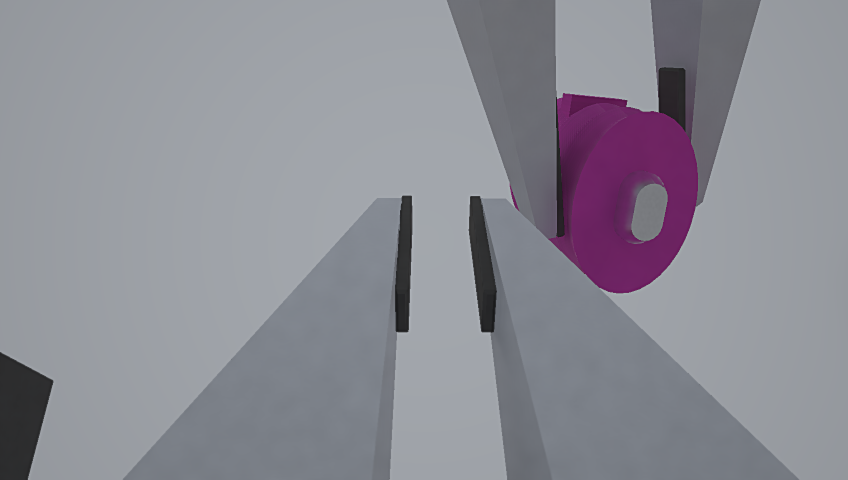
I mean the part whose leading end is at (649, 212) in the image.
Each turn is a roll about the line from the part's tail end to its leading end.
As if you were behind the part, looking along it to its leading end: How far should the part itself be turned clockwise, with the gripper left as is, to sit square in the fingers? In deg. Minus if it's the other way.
+13

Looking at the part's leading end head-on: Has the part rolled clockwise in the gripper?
Yes
